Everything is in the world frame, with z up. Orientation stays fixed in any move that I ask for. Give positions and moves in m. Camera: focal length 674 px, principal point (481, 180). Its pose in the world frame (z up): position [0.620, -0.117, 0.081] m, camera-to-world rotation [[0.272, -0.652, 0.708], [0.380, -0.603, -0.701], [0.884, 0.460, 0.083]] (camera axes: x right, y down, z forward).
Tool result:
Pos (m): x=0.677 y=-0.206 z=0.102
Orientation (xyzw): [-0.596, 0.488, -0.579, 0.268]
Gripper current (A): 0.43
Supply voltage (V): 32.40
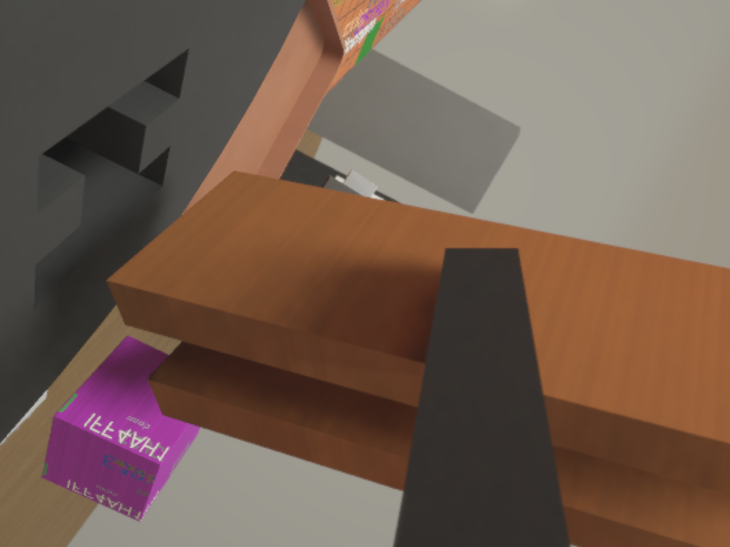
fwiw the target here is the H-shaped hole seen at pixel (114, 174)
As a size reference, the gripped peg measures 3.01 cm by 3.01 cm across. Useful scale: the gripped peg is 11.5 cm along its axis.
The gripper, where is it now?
x=0.677 y=-0.206 z=0.102

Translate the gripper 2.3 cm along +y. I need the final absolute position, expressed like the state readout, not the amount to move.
x=0.677 y=-0.183 z=0.102
